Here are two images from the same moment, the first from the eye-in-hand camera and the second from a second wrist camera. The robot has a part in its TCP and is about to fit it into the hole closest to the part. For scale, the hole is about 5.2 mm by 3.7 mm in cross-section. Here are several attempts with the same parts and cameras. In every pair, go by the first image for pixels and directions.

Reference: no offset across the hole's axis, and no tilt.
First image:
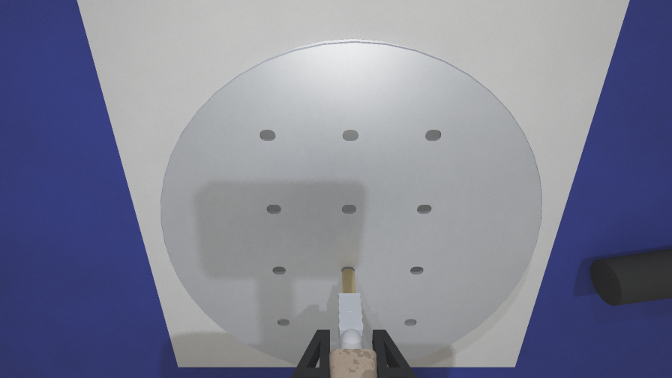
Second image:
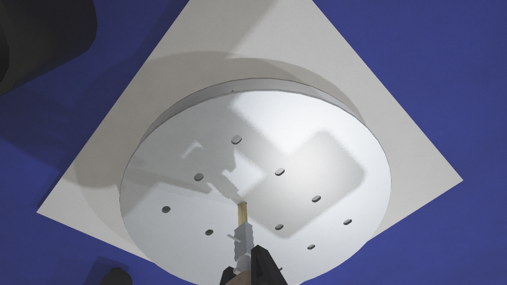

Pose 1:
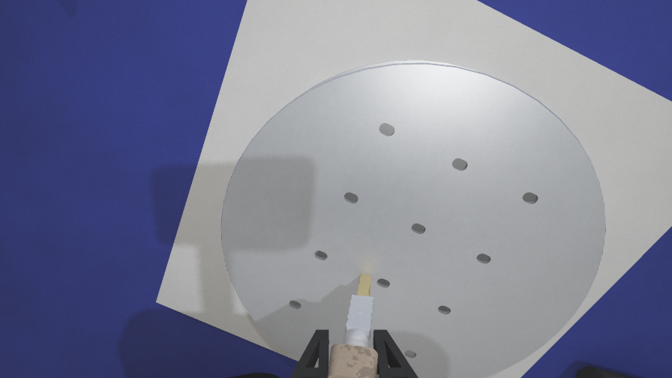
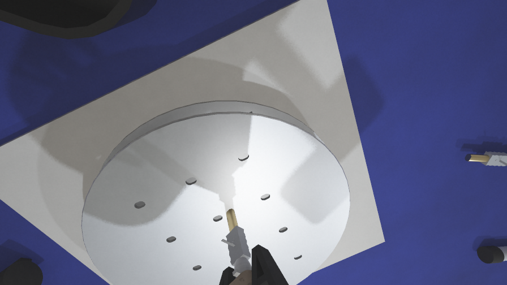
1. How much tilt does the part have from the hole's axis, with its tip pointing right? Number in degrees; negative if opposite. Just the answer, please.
3
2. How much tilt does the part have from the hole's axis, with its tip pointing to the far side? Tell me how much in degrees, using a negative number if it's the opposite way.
2
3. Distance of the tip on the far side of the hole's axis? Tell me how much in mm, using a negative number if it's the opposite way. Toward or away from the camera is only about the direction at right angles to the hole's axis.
-3
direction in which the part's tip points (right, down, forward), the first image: [0.16, -0.36, 0.92]
